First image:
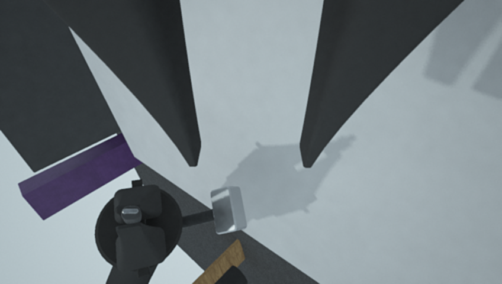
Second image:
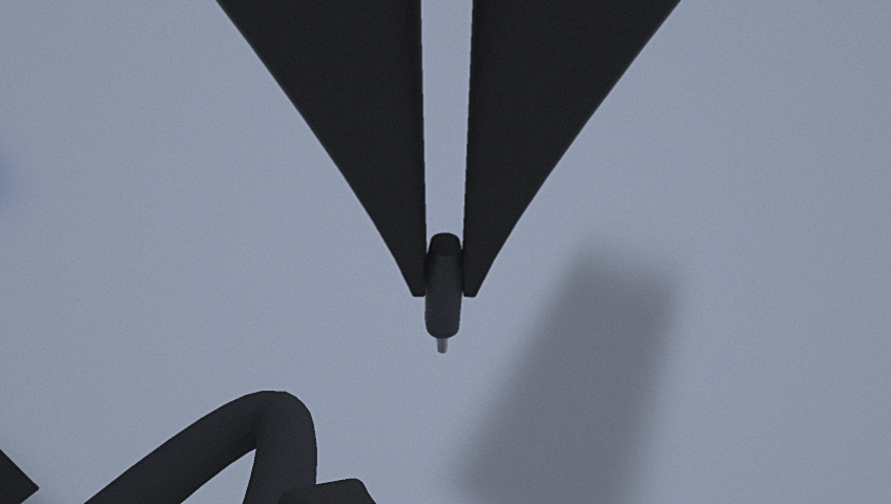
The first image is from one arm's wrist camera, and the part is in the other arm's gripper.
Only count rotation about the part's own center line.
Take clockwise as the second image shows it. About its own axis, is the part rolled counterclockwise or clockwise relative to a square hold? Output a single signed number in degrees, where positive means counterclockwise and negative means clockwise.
9
